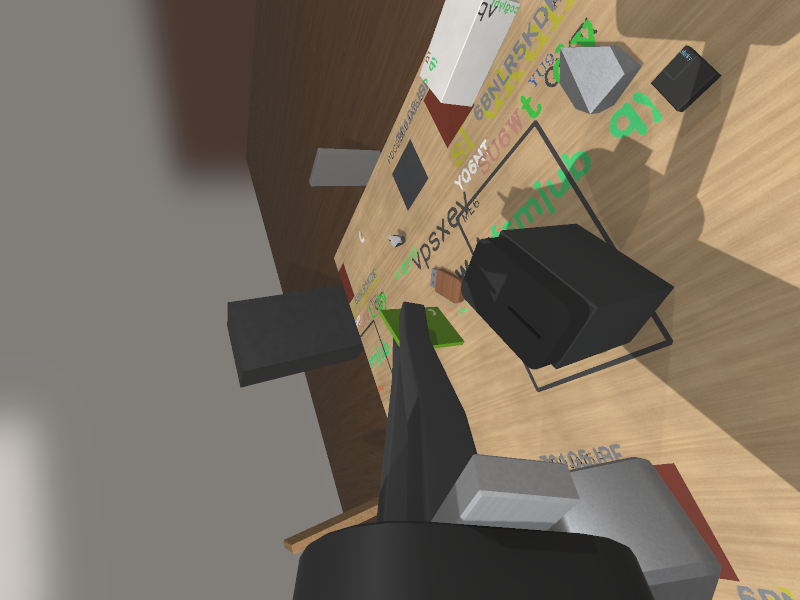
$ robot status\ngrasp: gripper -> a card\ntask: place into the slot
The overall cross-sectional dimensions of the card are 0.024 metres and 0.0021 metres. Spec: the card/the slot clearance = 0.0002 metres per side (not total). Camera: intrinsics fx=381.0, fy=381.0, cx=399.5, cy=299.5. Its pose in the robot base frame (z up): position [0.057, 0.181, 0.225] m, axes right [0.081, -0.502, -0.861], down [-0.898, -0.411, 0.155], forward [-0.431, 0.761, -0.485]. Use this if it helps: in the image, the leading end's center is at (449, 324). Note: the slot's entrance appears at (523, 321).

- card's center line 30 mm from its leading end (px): (394, 329)
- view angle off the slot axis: 44°
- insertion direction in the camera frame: [0.86, -0.16, 0.48]
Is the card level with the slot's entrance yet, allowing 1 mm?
no
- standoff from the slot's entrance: 38.8 mm
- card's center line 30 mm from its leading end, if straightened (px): (393, 338)
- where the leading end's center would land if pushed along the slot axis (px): (510, 310)
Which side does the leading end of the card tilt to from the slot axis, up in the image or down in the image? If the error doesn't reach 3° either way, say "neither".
down
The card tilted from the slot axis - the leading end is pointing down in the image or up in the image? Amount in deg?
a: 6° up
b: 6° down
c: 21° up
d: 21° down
b
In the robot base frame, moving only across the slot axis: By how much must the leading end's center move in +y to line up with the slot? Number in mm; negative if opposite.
-9.3
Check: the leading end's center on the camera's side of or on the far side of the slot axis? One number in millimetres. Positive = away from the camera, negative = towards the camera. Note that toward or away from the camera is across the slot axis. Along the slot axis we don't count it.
6.4
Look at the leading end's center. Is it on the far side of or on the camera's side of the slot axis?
far side
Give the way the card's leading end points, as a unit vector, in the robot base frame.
[-0.13, 0.00, -0.99]
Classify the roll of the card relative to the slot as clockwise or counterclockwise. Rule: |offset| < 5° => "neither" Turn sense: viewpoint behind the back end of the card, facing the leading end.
neither
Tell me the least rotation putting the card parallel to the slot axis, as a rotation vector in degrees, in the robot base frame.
[0, -8, 0]
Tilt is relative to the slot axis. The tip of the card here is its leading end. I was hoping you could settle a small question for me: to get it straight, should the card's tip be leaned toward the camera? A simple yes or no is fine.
Yes
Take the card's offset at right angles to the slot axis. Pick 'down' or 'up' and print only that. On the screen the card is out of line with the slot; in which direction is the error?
up
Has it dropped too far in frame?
No
